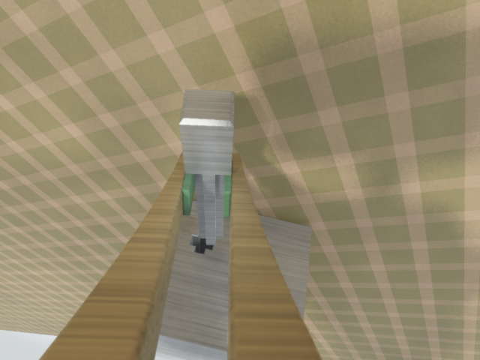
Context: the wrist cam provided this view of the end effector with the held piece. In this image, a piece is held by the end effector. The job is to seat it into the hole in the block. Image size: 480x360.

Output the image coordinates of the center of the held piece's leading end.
(211, 234)
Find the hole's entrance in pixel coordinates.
(202, 242)
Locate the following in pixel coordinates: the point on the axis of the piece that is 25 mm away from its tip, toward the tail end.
(210, 200)
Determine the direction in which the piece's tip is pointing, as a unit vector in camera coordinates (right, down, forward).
[-0.05, 0.60, 0.80]
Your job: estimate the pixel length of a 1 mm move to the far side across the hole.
2.1
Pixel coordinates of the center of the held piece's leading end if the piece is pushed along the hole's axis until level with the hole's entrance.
(210, 246)
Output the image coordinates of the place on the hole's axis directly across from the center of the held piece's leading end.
(202, 229)
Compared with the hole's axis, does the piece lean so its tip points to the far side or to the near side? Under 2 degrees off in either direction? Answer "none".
none
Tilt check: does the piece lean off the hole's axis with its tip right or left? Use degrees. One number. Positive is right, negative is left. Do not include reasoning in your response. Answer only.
2
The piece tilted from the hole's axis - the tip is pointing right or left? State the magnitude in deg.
2 degrees right
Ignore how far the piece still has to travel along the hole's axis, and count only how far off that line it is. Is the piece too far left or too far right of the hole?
right
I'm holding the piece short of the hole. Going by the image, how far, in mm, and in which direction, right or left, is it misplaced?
3.8 mm, right
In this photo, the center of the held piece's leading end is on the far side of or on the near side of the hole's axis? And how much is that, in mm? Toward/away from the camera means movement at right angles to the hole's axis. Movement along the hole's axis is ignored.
2.1 mm to the near side
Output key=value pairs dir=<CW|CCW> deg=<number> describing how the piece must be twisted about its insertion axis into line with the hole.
dir=CW deg=11
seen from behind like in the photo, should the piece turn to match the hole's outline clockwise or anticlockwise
clockwise
